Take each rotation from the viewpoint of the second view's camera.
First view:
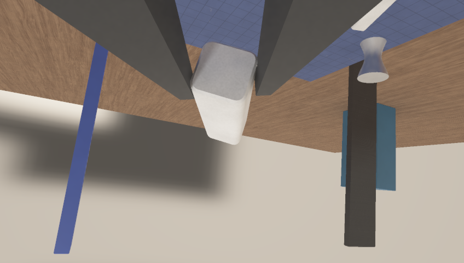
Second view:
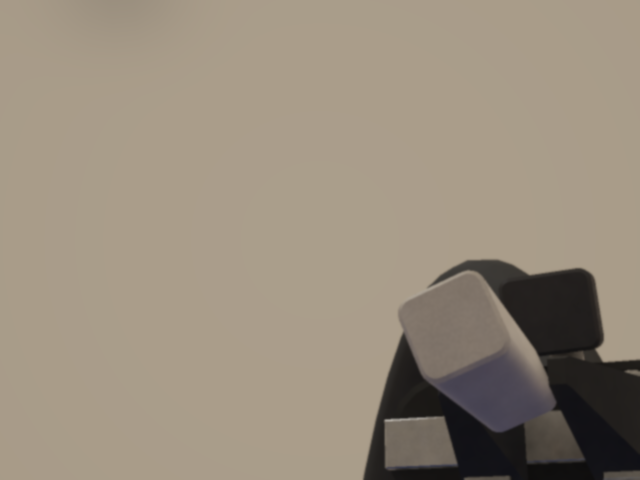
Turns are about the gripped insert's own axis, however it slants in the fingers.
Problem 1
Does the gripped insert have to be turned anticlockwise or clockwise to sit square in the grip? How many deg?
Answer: Clockwise, 21°
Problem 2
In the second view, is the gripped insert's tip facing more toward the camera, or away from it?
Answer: Toward
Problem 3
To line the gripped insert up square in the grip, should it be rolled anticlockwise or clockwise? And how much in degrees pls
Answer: Clockwise, 21°
